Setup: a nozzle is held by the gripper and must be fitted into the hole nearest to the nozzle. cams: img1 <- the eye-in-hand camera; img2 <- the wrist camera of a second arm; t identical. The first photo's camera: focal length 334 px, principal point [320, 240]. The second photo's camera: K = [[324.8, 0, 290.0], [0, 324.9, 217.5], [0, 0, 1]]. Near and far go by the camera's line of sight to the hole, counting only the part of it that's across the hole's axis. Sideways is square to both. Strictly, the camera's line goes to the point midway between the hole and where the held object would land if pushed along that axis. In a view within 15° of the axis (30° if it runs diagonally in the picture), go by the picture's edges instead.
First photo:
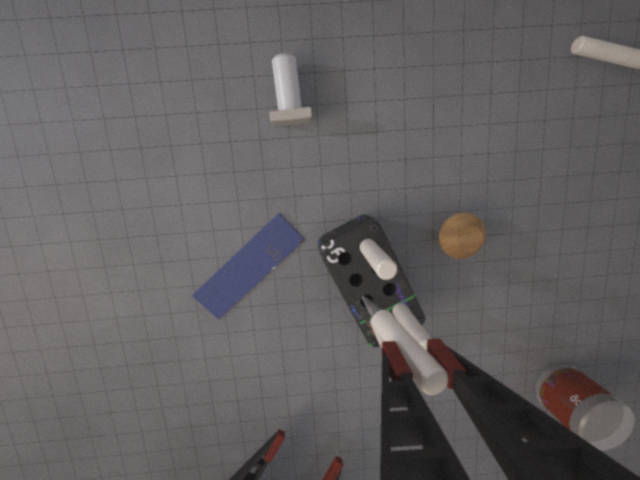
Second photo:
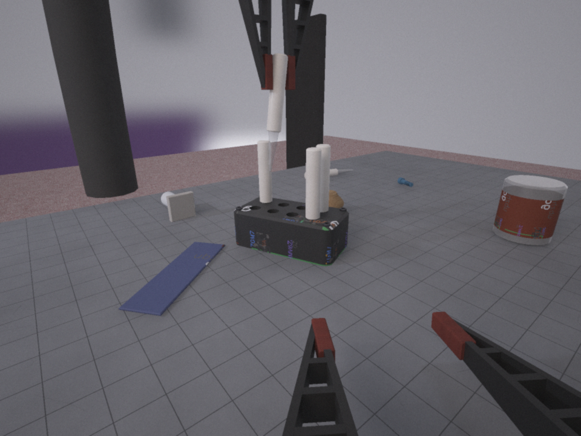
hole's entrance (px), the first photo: [356, 280]
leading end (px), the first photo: [363, 297]
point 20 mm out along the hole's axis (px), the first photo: [361, 290]
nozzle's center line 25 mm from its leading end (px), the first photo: [377, 314]
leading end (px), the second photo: [270, 171]
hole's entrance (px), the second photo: [273, 211]
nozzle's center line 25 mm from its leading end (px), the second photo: [273, 139]
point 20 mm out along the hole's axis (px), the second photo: [272, 188]
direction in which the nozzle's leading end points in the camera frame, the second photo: [-0.10, 0.95, 0.29]
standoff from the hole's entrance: 34 mm
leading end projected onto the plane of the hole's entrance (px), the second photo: [271, 211]
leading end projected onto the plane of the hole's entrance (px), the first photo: [354, 279]
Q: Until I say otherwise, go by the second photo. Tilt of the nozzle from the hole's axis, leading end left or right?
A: left
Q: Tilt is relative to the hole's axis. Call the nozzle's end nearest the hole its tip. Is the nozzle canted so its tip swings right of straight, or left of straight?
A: Left
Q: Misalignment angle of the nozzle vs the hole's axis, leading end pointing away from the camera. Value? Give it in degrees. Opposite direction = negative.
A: -4
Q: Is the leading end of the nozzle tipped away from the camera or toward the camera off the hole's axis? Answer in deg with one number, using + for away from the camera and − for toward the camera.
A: -4
